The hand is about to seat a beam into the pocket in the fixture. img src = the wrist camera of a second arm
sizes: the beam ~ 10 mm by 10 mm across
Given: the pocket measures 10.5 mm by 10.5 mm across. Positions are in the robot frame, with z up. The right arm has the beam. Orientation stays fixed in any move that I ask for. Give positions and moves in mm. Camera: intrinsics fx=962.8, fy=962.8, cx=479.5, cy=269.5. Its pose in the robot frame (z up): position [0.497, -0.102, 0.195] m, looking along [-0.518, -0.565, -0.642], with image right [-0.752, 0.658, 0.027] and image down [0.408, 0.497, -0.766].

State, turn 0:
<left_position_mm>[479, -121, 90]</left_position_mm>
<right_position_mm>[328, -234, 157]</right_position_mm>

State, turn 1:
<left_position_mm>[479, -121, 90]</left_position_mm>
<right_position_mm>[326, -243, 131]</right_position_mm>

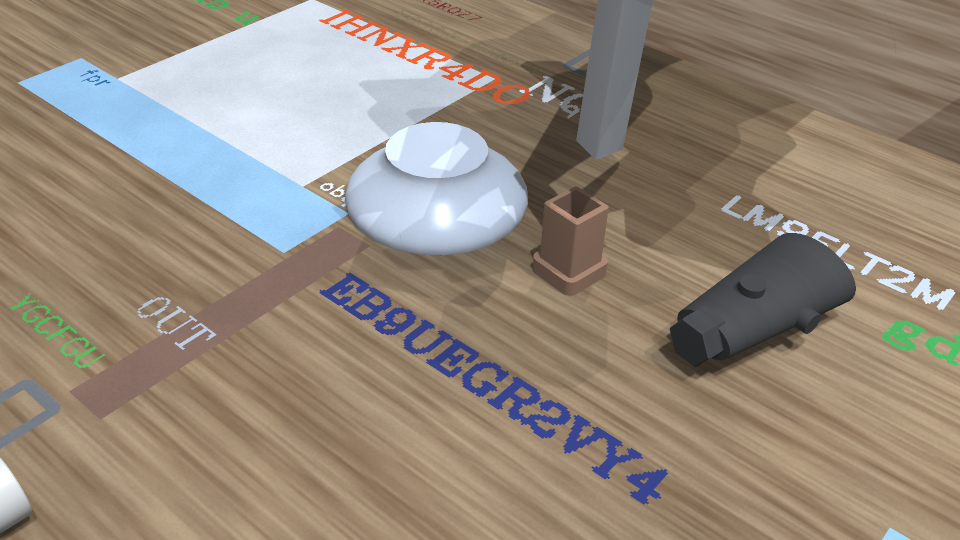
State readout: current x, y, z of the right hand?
[326, -243, 131]

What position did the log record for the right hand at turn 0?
[328, -234, 157]

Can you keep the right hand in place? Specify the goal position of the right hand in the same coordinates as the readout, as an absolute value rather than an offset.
[326, -243, 131]

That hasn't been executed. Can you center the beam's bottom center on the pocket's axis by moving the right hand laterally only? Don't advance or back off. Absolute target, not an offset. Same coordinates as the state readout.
[331, -245, 131]
